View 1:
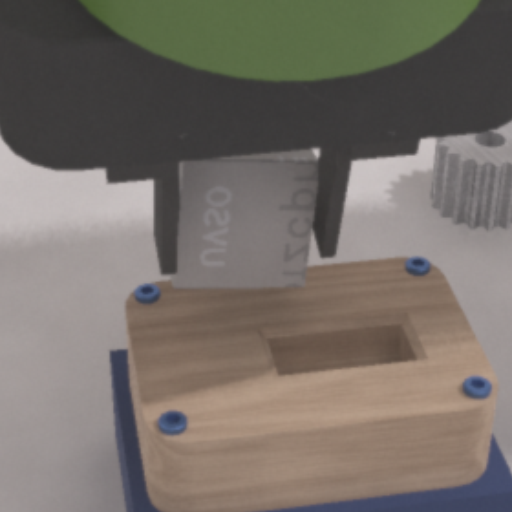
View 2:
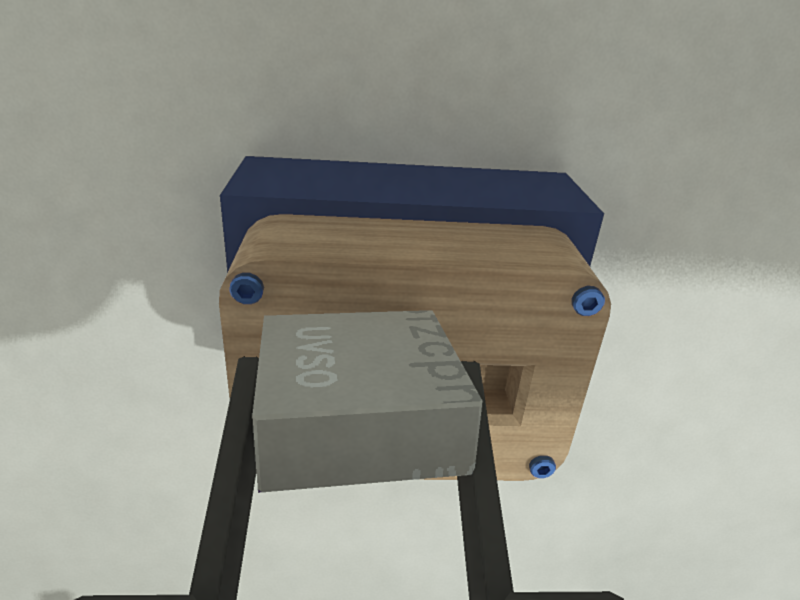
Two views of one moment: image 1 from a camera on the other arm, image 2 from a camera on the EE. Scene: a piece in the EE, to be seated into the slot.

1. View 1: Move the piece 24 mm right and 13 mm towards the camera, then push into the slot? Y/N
No. Tilt the piece's back end 5° left and 9° towards the camera, pivoting on its leading end. Then make that move, and guide it straight in.
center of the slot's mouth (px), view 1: [341, 343]
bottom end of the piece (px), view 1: [234, 276]
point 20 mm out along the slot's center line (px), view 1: [346, 268]
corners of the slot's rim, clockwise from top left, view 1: [266, 332], [401, 317], [418, 355], [278, 370]
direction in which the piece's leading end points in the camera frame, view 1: [-0.09, 0.89, 0.45]
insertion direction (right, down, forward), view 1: [0.00, 0.81, 0.59]
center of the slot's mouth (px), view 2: [448, 394]
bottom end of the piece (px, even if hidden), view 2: [349, 342]
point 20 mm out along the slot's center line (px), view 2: [461, 468]
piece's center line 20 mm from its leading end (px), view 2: [362, 404]
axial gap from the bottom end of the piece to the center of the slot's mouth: 8 mm
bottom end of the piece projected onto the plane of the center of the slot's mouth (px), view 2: [351, 319]
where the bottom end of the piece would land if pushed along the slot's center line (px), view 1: [234, 304]
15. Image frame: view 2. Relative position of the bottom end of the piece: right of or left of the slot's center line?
left
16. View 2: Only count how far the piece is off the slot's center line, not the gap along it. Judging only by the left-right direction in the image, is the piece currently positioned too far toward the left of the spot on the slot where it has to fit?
Yes
